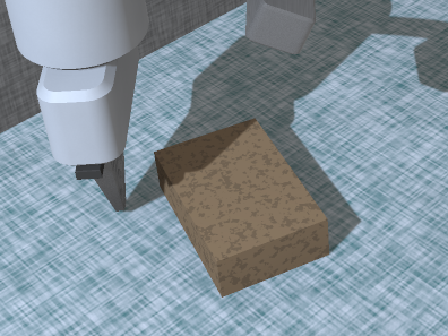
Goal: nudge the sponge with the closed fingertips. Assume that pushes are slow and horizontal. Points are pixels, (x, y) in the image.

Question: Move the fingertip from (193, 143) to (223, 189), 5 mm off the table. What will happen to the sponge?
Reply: It slides along with almost no turn.

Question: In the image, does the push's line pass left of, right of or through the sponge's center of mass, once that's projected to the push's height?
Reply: Through it

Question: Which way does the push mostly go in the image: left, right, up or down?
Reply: down
